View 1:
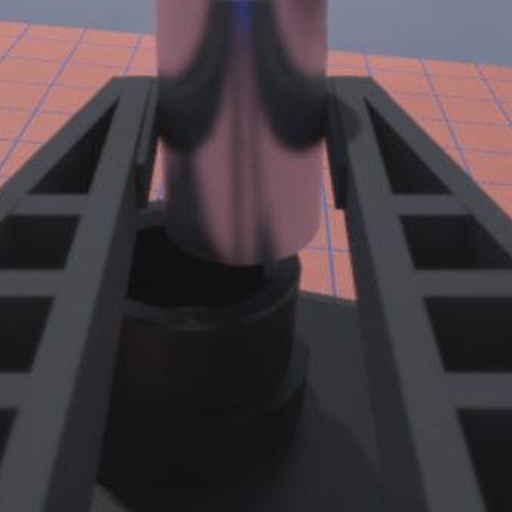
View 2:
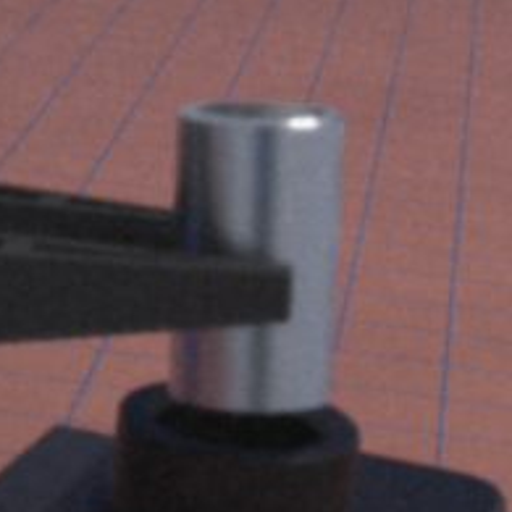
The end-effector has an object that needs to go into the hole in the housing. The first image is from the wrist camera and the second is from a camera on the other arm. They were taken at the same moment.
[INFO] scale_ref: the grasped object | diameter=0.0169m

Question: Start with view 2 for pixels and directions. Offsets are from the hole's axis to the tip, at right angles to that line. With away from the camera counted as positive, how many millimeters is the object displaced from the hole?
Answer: -6 mm

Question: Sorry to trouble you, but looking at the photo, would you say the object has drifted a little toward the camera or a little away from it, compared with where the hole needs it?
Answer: toward

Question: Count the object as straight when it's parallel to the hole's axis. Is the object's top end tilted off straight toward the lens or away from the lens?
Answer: Away from the lens, 5.0 degrees.

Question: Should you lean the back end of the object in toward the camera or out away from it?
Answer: toward

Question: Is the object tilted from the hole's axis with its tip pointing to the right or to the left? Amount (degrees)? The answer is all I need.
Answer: 5.0° right

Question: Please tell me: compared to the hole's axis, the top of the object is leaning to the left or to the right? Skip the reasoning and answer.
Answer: left

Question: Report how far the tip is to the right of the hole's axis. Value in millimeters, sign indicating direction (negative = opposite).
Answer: 1
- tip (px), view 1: [242, 216]
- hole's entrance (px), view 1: [184, 254]
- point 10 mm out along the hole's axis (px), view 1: [190, 172]
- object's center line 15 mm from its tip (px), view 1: [241, 92]
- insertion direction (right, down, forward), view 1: [-0.09, 0.93, 0.35]
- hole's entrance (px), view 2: [239, 416]
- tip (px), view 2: [251, 392]
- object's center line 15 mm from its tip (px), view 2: [256, 247]
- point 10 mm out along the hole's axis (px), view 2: [251, 324]
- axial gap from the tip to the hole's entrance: 5 mm
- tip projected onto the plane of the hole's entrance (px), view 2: [246, 435]
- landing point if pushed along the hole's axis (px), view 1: [238, 253]

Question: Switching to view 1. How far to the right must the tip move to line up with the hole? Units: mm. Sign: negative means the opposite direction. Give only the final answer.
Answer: -6

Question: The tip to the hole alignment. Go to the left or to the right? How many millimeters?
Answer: 6 mm left
